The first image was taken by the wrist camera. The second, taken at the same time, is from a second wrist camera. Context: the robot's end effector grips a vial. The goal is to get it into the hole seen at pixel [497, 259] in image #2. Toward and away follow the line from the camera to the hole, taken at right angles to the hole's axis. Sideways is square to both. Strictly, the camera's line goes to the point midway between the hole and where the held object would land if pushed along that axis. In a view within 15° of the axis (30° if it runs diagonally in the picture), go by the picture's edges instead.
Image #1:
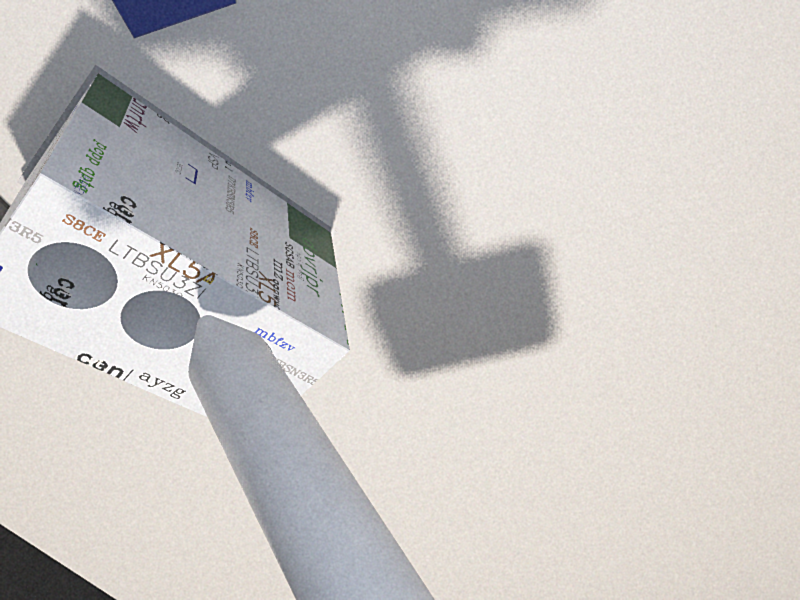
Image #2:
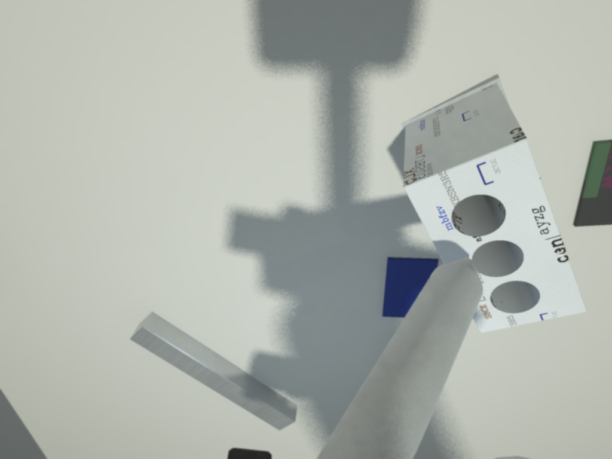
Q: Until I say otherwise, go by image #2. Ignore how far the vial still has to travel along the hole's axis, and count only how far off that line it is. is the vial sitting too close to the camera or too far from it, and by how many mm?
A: too close to the camera, 5 mm
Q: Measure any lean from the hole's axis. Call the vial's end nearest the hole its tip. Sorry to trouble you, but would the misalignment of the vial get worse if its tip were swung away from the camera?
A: Yes
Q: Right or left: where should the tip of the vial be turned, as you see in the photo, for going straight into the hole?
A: left
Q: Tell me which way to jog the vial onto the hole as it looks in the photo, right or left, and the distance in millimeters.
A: Right, 10 millimeters
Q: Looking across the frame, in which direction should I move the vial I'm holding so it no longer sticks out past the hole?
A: To the right.
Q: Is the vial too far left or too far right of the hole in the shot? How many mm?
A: Left, 10 mm
